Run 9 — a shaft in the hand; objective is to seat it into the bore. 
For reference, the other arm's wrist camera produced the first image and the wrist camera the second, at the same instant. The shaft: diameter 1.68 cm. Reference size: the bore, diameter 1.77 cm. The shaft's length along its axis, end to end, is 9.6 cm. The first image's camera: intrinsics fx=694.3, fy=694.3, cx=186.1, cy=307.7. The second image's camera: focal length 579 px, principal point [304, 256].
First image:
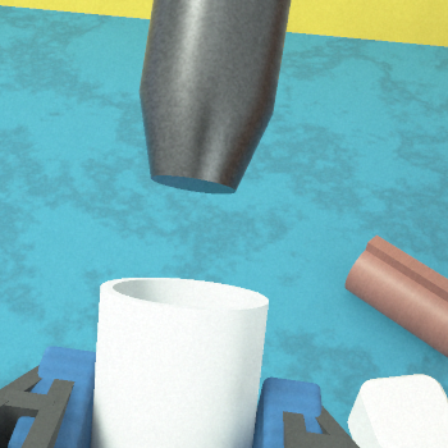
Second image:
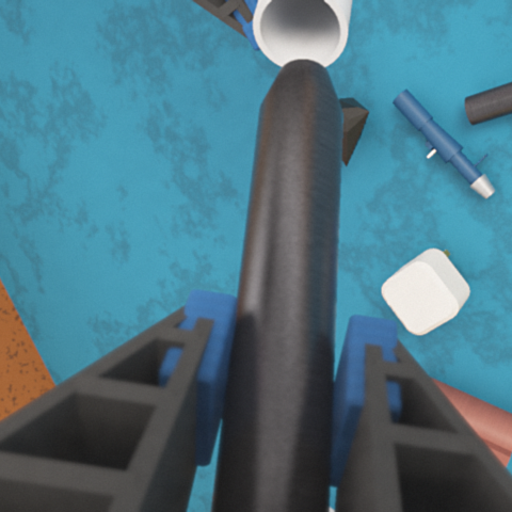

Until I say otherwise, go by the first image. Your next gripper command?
Tilt the shaft's rear end 4° to the left and 10° toward the viewer, pivoting on its tip. Move the shaft 4 mm toward the viewer. Then slide it straight in.

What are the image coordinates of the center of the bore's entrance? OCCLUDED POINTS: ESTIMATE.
[184, 292]

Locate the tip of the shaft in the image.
[193, 185]

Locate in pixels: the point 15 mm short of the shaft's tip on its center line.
[212, 64]

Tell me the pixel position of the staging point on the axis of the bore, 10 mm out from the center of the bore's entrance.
[192, 210]

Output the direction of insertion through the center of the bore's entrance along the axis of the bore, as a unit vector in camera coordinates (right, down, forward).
[-0.09, 0.98, 0.19]

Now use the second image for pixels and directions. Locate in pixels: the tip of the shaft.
[304, 78]

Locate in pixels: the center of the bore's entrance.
[300, 30]

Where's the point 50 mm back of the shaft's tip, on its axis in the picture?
[286, 302]

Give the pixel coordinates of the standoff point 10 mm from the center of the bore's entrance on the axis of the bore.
[293, 58]

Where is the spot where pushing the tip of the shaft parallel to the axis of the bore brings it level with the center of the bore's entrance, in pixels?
[311, 42]

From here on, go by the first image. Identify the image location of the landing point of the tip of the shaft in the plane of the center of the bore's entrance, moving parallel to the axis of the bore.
[184, 287]

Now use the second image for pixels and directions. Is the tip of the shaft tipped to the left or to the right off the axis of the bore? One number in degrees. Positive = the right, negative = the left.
-5

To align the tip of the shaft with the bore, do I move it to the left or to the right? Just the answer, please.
Left

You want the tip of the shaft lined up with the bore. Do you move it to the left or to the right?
Left
